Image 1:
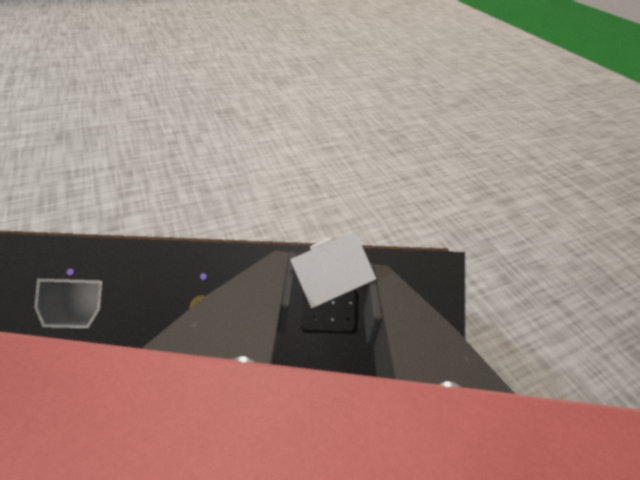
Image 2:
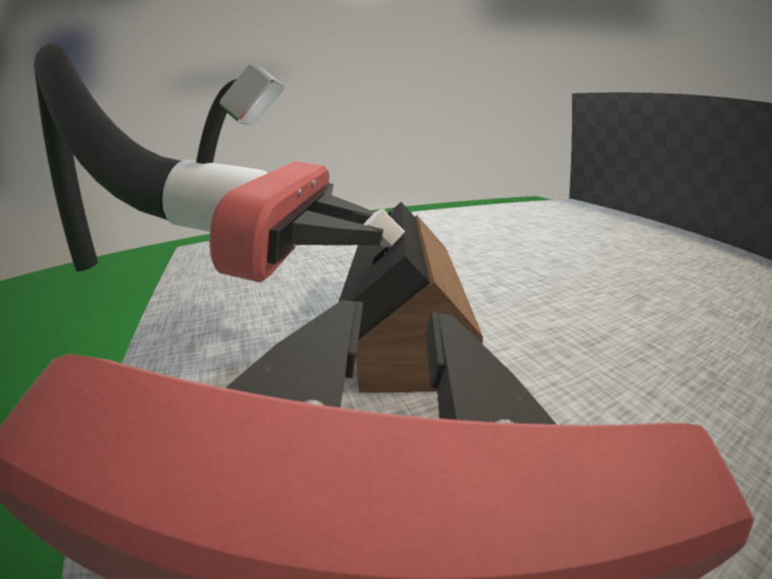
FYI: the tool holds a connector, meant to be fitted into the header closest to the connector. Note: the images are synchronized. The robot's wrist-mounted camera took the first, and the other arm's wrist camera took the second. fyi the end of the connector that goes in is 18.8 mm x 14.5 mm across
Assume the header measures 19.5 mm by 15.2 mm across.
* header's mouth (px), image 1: [330, 311]
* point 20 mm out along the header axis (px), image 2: [360, 235]
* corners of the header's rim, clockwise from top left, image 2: [373, 258], [388, 245], [387, 252], [371, 267]
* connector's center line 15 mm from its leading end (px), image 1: [330, 268]
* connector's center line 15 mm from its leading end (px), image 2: [378, 224]
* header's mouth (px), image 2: [380, 255]
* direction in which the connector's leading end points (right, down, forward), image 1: [-0.09, 0.06, 0.99]

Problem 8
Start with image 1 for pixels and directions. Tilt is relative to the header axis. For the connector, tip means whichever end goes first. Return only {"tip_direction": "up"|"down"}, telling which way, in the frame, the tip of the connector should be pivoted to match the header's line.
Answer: {"tip_direction": "down"}

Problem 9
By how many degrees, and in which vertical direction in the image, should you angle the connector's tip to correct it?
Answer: 2° down
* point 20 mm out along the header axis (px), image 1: [336, 317]

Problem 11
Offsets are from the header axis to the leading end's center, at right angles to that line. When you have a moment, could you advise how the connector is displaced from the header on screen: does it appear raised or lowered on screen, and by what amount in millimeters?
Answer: Raised, 15 mm

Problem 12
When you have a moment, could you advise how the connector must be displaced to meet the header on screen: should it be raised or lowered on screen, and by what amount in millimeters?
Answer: Lowered, 15 mm
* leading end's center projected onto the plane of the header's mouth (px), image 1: [325, 268]
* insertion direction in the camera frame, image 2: [0.67, 0.69, 0.27]

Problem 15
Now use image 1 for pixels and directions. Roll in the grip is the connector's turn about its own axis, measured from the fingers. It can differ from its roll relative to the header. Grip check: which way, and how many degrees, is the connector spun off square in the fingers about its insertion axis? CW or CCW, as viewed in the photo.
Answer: CCW 31°

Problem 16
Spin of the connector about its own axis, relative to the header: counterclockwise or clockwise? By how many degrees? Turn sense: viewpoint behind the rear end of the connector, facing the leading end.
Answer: 26° counterclockwise
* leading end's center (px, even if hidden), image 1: [325, 268]

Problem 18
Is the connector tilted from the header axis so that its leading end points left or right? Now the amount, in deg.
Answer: 1° left

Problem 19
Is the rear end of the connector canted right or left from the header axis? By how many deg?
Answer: 1° right
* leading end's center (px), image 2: [393, 239]
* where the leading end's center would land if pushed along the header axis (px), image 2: [395, 241]
